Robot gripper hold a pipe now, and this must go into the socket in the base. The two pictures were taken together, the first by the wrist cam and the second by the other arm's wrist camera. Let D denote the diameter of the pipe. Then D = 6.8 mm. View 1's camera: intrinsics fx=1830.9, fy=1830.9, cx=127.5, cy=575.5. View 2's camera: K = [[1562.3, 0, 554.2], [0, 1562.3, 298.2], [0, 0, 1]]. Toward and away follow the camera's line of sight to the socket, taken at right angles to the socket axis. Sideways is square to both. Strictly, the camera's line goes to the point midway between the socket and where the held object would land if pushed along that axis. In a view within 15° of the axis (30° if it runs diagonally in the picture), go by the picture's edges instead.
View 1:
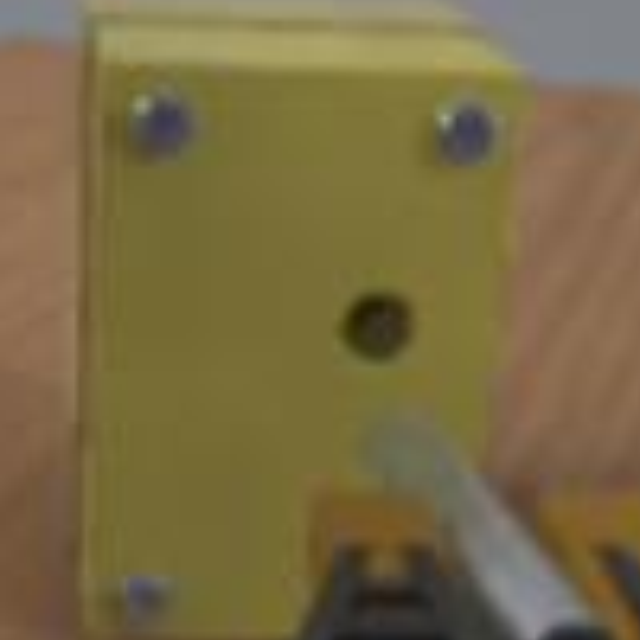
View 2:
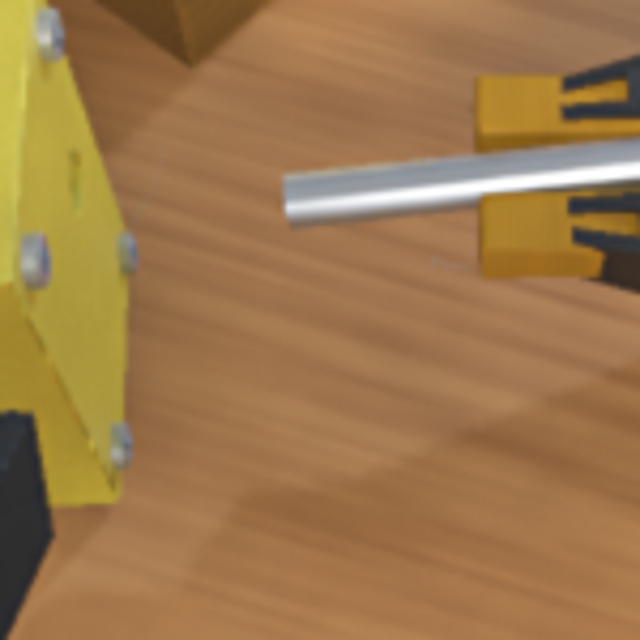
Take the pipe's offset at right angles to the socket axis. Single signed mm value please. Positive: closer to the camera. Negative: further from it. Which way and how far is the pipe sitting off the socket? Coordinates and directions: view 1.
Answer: -1.1

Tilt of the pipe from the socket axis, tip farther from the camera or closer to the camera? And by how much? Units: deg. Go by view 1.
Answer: 1° farther

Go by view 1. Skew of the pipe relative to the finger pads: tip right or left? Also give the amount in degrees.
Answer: 5° left

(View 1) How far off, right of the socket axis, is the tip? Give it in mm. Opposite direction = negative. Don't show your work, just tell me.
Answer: -3.7
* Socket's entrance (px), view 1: (378, 330)
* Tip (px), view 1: (395, 442)
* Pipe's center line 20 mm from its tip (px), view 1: (454, 520)
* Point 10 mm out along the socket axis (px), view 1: (396, 361)
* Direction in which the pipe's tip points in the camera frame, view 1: [-0.09, -0.36, 0.93]
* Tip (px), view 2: (287, 202)
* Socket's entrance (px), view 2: (76, 181)
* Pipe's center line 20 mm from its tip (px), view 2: (452, 184)
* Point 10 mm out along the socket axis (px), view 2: (162, 177)
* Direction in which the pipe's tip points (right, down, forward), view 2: [-0.99, 0.11, -0.08]
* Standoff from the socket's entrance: 24.3 mm
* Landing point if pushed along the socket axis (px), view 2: (80, 212)
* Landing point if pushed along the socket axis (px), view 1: (350, 359)

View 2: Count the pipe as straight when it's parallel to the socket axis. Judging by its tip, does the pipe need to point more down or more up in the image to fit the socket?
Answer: up

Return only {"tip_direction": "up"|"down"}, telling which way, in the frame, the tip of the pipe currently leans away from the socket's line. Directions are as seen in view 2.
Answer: {"tip_direction": "down"}
